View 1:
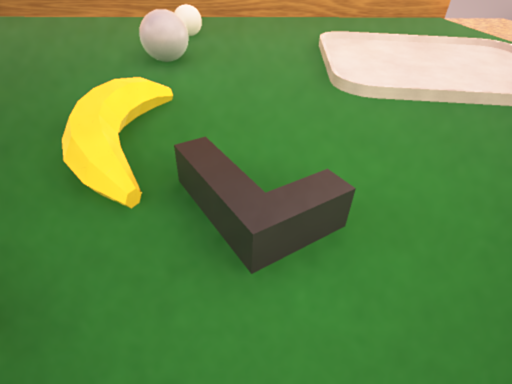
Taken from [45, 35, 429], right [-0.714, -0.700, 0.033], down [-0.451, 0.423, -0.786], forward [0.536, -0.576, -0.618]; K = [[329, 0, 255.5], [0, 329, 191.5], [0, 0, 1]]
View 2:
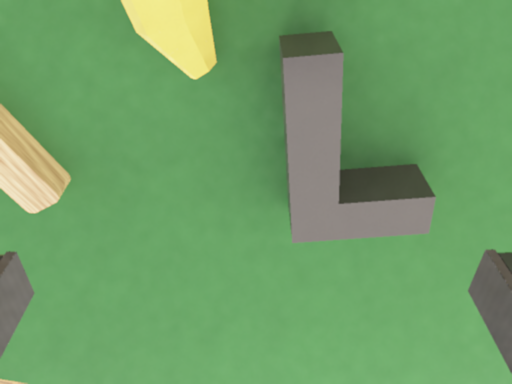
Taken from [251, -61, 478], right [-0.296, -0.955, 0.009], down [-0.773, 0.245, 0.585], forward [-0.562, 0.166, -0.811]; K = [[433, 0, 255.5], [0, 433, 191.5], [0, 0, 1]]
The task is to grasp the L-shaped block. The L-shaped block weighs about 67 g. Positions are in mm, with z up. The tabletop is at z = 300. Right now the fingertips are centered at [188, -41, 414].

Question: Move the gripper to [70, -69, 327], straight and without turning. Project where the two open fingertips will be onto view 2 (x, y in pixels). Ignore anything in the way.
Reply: [281, 290] and [463, 289]

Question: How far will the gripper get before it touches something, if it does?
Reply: All the way
